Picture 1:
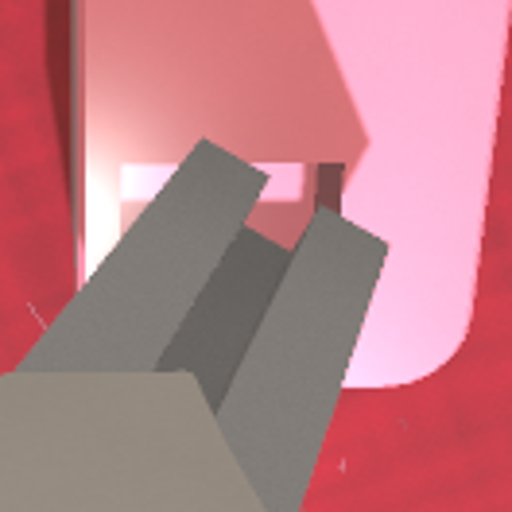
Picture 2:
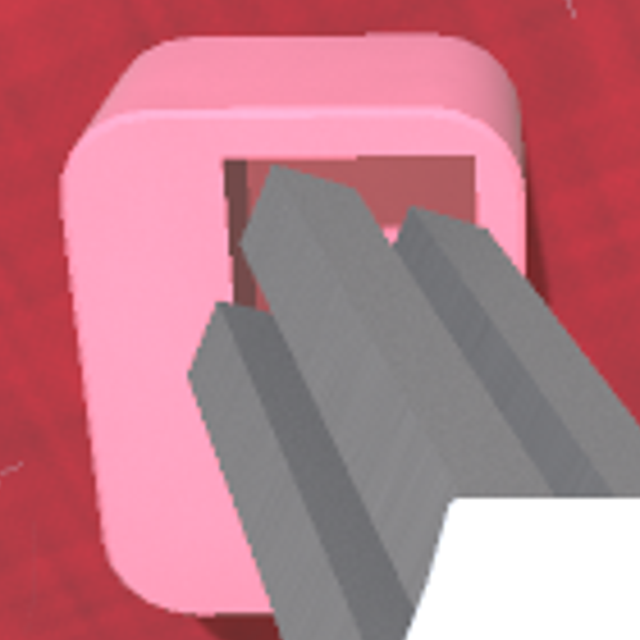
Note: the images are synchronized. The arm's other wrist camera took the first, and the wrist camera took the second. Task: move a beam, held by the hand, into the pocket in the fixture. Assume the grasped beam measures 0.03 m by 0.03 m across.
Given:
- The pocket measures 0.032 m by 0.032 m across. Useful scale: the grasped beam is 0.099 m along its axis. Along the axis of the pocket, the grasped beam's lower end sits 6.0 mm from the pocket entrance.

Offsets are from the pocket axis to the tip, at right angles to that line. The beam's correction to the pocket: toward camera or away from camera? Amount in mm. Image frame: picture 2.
Toward camera, 1.5 mm.

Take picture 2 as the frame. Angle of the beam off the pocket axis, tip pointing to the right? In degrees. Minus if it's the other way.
-19

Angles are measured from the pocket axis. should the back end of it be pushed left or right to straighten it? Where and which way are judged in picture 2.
left

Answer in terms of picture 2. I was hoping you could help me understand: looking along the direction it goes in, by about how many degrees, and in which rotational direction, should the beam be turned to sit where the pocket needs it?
25° counterclockwise

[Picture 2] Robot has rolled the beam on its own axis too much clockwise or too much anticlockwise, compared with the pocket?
clockwise

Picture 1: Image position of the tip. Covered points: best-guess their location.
(245, 274)

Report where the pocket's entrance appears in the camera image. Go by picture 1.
(228, 263)

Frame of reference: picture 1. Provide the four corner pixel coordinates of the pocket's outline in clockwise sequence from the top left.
(121, 164), (344, 162), (328, 356), (118, 358)

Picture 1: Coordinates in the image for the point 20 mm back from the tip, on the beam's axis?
(215, 328)

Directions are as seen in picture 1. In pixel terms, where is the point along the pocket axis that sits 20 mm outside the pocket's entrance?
(245, 328)

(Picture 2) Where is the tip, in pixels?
(337, 300)

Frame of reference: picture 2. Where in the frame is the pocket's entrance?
(354, 274)

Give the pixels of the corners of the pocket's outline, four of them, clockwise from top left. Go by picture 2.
(221, 158), (476, 155), (479, 383), (240, 385)

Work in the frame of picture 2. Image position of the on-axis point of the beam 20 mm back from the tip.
(380, 378)

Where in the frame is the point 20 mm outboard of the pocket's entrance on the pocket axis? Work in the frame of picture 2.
(342, 339)

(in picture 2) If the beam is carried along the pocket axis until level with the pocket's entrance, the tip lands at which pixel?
(341, 282)

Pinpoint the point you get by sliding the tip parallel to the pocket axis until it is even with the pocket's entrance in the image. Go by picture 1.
(240, 256)

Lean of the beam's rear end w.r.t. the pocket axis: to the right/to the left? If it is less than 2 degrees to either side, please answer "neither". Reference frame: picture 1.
Left

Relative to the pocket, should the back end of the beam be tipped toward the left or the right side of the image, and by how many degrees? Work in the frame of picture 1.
Toward the right side, 17 degrees

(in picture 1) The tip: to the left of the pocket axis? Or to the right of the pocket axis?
Right

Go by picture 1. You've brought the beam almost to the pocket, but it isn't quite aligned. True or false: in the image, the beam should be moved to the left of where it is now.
True
